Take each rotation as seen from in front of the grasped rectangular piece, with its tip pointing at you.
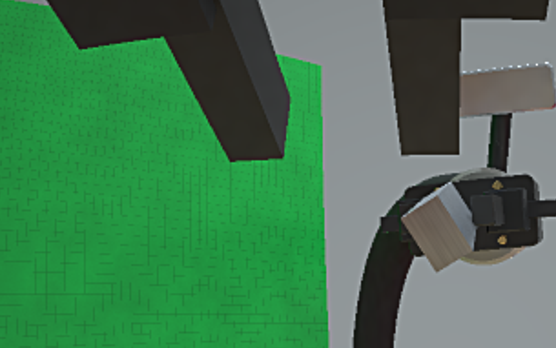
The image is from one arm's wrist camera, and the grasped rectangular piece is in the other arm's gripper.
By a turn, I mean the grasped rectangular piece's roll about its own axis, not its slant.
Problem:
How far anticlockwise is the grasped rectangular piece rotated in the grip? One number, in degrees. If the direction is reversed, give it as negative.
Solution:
26
